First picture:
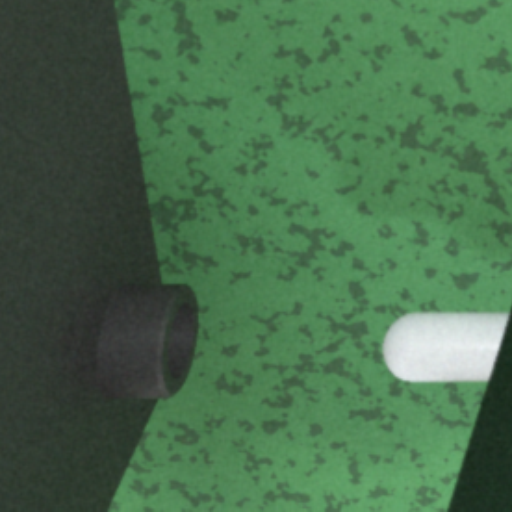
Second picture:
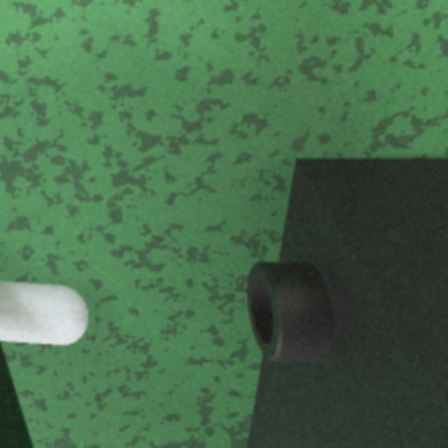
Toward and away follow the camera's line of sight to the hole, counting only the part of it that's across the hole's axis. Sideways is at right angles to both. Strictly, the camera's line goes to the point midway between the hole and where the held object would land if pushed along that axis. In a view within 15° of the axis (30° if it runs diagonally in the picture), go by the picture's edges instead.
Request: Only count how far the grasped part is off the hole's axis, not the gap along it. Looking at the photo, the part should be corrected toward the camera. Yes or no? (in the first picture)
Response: No
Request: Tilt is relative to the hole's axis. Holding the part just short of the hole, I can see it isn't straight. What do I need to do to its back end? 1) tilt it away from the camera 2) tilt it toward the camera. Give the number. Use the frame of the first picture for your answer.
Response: 2
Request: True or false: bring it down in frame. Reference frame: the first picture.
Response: False
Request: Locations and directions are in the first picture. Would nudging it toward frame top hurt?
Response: No
